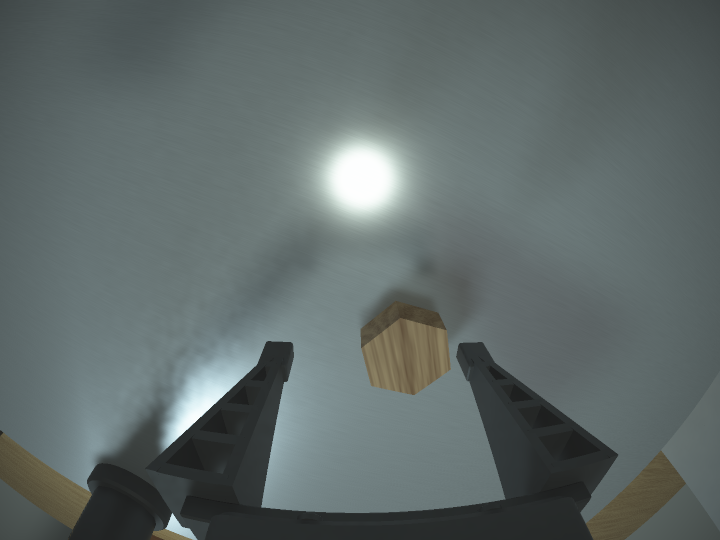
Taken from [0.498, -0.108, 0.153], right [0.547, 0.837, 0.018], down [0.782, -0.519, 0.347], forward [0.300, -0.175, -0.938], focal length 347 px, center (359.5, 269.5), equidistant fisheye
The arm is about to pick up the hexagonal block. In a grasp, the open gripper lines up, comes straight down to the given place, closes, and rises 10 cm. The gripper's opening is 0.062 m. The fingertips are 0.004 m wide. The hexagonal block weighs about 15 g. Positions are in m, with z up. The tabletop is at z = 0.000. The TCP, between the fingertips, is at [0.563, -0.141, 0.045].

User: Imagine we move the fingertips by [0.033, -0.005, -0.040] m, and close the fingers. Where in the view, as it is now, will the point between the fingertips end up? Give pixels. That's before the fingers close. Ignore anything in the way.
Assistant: [398, 356]

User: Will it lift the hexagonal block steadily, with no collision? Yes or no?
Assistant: Yes

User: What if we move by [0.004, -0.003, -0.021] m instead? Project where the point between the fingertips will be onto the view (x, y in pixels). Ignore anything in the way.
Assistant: [373, 335]

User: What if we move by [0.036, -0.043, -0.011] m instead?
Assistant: [338, 429]

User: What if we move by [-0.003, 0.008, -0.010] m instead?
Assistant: [389, 323]

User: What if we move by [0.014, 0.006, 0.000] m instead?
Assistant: [408, 369]
